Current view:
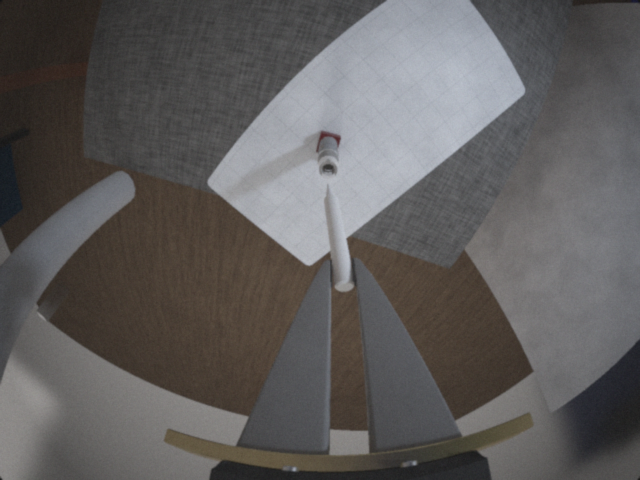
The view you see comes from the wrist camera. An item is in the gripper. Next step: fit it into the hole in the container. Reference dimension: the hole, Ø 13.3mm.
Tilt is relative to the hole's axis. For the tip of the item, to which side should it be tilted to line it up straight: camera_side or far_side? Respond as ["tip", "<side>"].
["tip", "far_side"]

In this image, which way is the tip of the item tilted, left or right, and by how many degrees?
Left, 5.7 degrees
